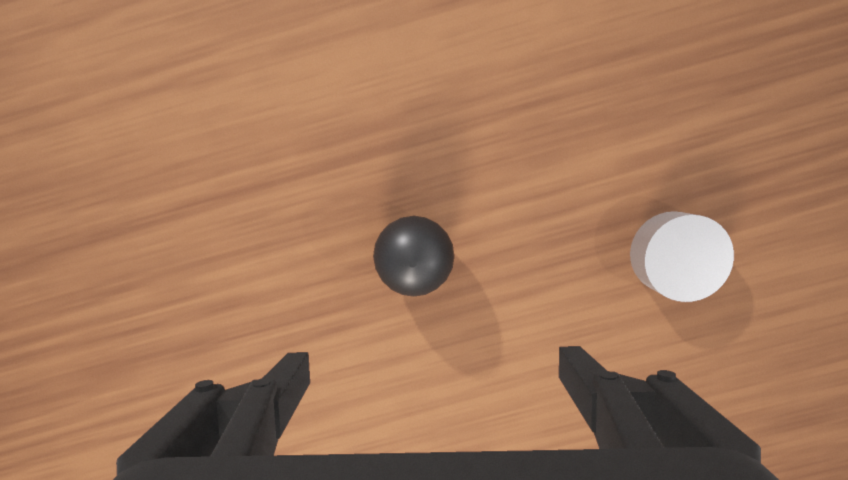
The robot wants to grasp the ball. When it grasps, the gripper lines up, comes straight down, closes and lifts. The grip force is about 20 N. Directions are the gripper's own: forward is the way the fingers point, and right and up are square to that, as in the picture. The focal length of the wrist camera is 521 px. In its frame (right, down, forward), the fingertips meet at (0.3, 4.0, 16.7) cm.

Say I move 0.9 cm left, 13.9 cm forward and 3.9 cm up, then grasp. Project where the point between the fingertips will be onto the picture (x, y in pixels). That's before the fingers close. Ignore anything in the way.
(414, 207)

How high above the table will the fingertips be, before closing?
3.2 cm

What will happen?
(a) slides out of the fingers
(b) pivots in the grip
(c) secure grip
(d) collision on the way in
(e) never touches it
e
